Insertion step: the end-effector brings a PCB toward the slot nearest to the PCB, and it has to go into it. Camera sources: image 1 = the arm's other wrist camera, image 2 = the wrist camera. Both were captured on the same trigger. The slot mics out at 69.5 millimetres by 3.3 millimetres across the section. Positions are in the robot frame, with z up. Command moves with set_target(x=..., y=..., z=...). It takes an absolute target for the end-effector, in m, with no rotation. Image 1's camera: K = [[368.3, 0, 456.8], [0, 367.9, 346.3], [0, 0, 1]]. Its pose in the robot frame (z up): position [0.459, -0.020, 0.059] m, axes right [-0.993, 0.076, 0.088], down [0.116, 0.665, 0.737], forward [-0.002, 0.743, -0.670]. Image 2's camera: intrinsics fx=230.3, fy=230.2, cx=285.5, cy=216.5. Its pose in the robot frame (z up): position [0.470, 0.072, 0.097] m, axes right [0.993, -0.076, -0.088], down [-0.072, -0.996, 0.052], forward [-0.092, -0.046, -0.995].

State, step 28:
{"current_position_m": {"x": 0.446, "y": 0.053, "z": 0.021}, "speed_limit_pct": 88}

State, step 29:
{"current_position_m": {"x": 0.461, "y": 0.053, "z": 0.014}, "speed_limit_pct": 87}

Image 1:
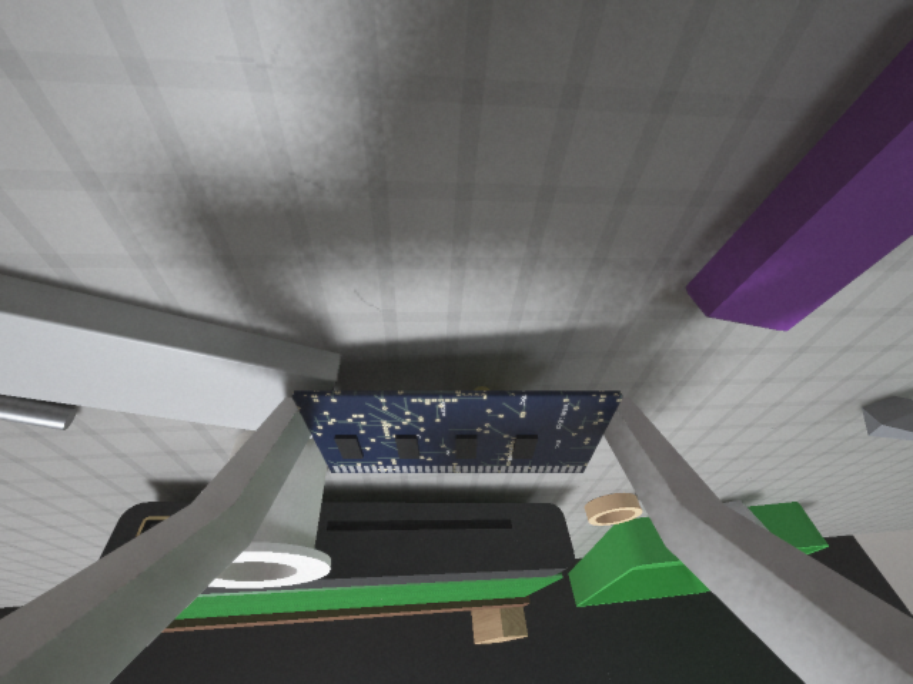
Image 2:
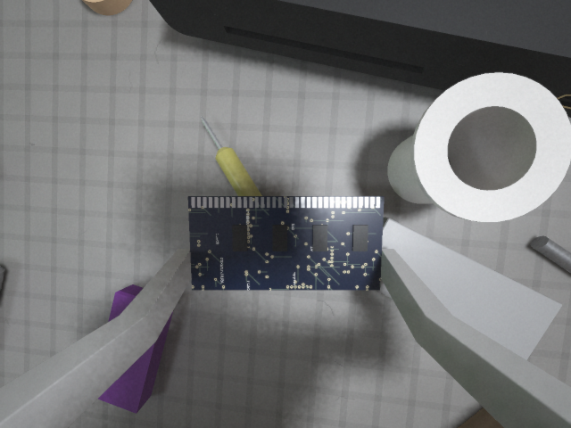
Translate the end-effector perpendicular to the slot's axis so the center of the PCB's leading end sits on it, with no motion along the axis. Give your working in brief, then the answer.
Now at {"x": 0.461, "y": 0.053, "z": 0.014}
Move by {"x": -0.001, "y": 0.000, "z": -0.002}
x: 0.461 - 0.001 = 0.460
y: 0.053 + 0.000 = 0.053
z: 0.014 - 0.002 = 0.012
Answer: set_target(x=0.460, y=0.053, z=0.012)
